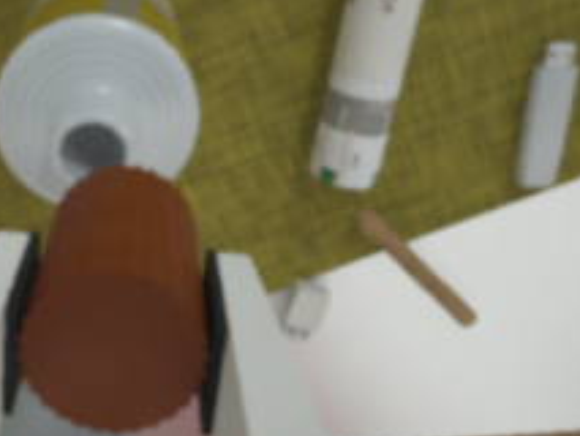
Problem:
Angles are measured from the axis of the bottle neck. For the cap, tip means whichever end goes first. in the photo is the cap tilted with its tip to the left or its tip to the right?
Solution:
right
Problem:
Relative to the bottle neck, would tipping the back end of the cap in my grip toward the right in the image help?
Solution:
Yes
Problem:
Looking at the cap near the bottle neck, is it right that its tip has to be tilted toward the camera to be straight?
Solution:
Yes
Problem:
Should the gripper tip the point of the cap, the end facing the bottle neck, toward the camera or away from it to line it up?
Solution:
Toward the camera
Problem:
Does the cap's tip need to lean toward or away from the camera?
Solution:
It needs to lean toward the camera.
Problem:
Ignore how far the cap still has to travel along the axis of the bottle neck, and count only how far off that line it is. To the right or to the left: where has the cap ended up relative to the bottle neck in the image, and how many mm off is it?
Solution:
To the right, 5.4 mm
